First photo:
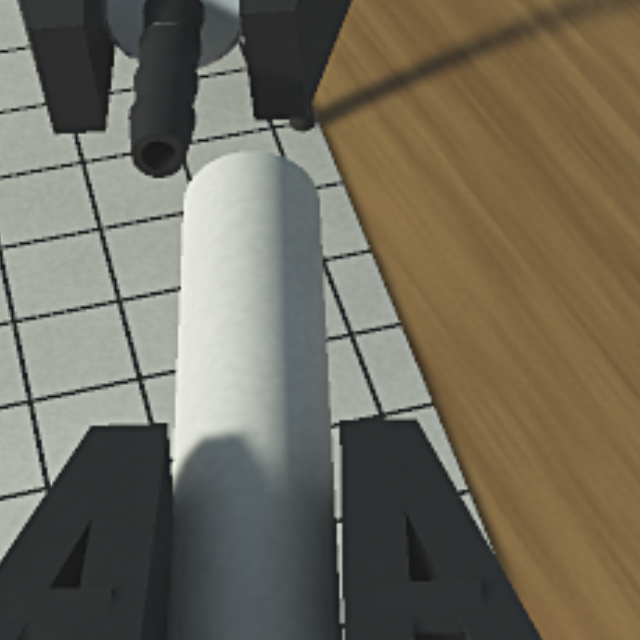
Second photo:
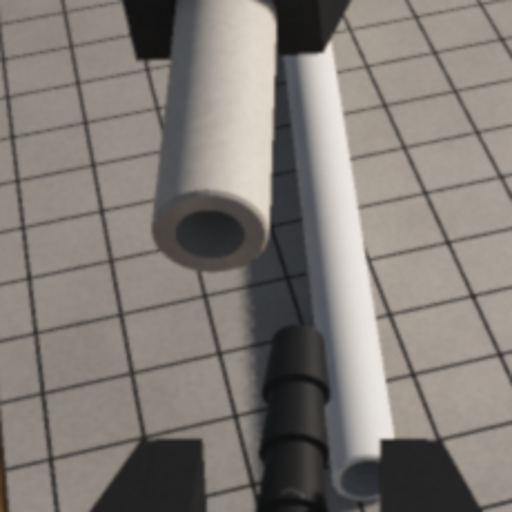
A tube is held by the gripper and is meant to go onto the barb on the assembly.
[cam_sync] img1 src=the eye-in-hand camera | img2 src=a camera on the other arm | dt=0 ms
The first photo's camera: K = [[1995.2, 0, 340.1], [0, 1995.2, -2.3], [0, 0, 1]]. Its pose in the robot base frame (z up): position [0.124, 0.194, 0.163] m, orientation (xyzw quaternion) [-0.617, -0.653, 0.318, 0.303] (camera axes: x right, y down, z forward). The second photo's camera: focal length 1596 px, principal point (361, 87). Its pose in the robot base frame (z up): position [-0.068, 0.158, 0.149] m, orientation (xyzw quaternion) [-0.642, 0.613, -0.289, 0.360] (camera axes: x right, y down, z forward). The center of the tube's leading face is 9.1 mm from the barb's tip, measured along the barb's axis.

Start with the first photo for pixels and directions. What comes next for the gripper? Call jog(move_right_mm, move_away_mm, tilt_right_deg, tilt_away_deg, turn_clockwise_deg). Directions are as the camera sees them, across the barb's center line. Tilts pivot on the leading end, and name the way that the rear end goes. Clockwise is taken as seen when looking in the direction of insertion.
jog(-6.7, 2.9, -2, -3, 0)
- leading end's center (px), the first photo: (251, 202)
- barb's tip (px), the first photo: (158, 155)
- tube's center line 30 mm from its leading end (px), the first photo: (253, 543)
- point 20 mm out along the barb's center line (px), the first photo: (139, 333)
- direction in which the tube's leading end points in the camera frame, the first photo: [-0.04, -0.54, 0.84]
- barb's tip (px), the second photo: (298, 341)
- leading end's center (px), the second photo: (210, 234)
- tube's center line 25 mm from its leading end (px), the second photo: (224, 36)
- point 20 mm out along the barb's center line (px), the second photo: (305, 151)
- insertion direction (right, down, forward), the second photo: [0.00, 0.68, -0.73]
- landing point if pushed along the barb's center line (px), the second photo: (201, 326)
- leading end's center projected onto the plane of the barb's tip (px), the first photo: (254, 128)

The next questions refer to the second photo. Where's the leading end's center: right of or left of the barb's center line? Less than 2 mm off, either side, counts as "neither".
left

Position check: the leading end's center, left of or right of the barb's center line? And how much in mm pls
left, 7.3 mm
